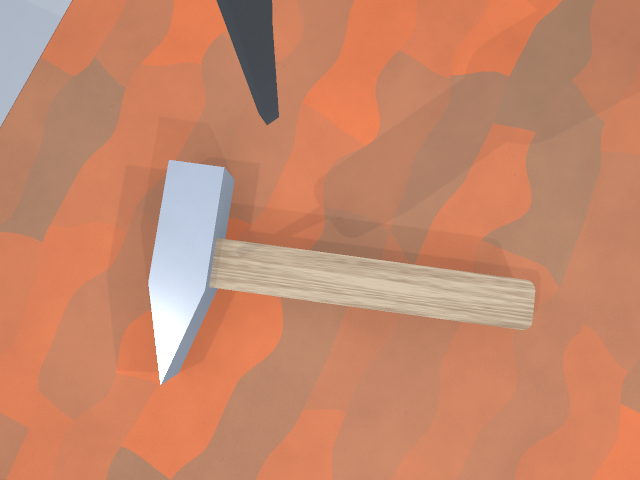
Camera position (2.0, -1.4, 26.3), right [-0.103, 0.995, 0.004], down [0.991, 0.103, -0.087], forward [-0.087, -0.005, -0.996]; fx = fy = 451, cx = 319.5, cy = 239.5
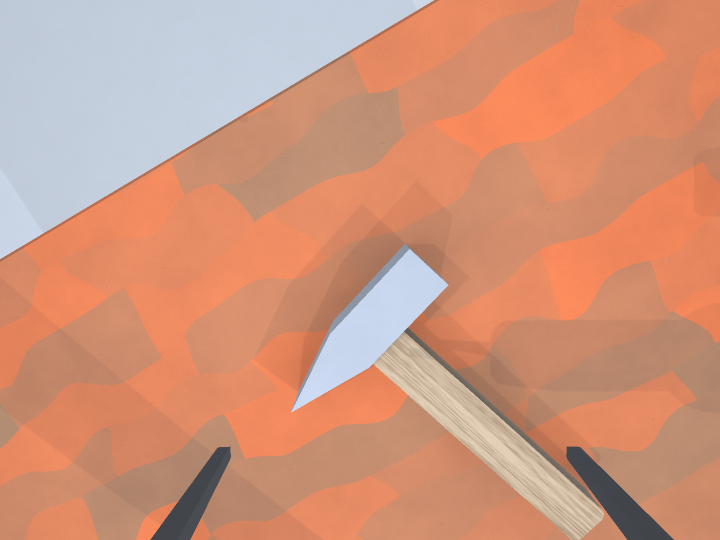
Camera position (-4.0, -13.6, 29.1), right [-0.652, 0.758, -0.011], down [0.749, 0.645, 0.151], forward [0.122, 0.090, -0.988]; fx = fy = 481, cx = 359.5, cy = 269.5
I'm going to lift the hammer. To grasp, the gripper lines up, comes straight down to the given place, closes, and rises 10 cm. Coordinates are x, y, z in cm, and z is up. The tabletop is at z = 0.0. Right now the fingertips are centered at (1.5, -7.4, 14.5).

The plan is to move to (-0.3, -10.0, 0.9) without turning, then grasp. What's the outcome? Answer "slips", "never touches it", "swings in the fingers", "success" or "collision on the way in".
swings in the fingers
